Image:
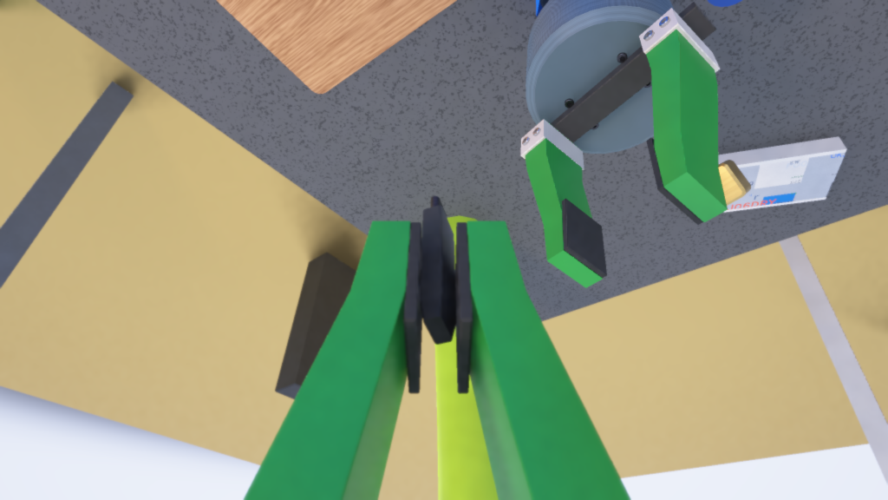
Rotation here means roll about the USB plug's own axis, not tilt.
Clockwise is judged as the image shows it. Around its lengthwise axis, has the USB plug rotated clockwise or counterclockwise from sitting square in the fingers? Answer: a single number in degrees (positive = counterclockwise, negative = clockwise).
19
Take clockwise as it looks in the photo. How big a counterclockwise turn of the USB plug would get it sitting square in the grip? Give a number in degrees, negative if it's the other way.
-19
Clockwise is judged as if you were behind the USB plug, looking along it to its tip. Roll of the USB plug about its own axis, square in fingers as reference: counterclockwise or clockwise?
counterclockwise
